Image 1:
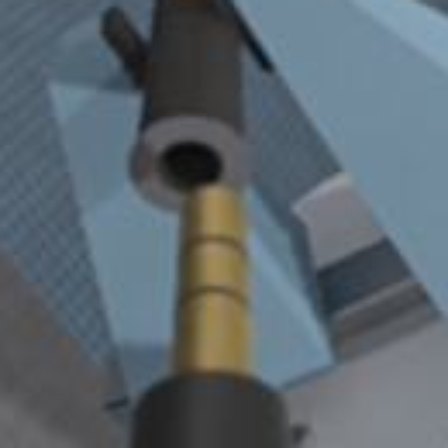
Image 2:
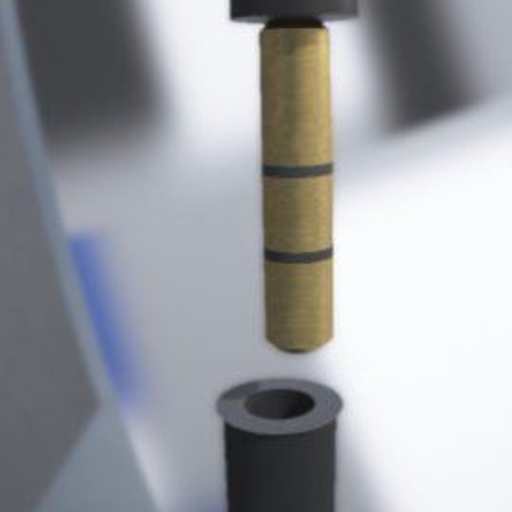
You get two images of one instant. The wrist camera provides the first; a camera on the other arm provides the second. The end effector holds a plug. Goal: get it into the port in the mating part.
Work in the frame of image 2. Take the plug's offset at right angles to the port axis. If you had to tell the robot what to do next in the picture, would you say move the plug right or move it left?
I'd say move it left.
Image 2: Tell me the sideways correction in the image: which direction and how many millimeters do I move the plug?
Left, 1.9 mm
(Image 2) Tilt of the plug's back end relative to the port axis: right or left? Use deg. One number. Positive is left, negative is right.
0
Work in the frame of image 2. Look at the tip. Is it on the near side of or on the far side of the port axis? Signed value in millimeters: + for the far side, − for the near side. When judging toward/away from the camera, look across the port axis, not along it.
-1.4
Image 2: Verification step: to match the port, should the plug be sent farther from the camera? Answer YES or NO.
YES
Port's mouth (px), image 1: (189, 167)
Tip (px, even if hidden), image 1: (213, 208)
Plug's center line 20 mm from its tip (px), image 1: (211, 340)
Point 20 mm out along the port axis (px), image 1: (184, 286)
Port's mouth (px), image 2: (279, 403)
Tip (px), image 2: (299, 345)
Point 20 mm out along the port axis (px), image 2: (276, 208)
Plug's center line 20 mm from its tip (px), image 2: (296, 133)
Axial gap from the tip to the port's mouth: 7.0 mm
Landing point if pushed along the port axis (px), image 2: (300, 410)
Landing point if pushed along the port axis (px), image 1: (213, 169)
